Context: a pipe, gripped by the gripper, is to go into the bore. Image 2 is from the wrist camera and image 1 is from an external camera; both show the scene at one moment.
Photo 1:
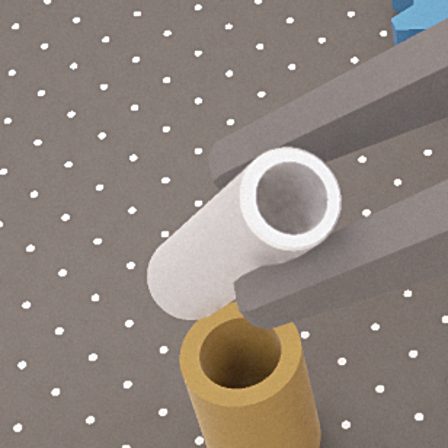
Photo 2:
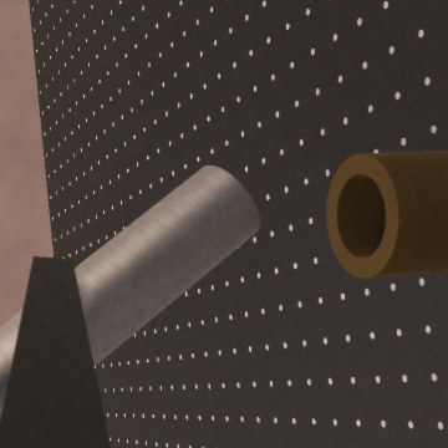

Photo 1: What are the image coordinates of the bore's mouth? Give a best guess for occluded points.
[240, 352]

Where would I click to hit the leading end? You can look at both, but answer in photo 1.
[189, 277]

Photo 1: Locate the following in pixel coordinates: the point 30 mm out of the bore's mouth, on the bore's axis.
[212, 254]

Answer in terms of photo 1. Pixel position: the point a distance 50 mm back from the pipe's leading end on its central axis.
[274, 211]

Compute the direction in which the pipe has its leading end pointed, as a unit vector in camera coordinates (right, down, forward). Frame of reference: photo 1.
[-0.36, 0.26, 0.90]

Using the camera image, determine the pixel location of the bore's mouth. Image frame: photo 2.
[360, 216]

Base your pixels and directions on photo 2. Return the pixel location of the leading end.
[228, 200]

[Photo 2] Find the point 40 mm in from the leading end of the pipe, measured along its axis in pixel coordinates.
[45, 347]

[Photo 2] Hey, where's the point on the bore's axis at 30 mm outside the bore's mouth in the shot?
[197, 225]

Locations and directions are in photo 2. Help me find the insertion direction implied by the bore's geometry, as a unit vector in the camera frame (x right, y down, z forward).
[0.96, -0.07, 0.28]

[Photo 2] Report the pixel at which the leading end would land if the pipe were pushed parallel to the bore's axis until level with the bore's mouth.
[348, 194]

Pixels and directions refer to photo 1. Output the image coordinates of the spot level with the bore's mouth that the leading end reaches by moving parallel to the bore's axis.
[212, 350]

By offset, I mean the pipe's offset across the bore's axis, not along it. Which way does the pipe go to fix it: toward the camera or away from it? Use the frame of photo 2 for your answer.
Toward the camera, 3 mm.

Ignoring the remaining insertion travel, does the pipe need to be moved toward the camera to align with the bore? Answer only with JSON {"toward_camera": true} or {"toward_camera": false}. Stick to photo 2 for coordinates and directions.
{"toward_camera": true}

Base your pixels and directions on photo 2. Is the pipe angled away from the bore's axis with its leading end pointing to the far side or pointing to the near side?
far side

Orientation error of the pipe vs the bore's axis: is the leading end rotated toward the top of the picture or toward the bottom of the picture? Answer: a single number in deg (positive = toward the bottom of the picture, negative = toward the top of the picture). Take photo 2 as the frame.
-32

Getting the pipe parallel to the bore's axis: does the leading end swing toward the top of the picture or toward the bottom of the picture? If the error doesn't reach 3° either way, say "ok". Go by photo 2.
down

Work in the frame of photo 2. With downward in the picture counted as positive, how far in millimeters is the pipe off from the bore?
-4 mm

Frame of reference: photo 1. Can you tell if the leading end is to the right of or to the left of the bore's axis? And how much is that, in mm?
left, 4 mm

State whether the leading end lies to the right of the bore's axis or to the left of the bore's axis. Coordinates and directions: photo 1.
left
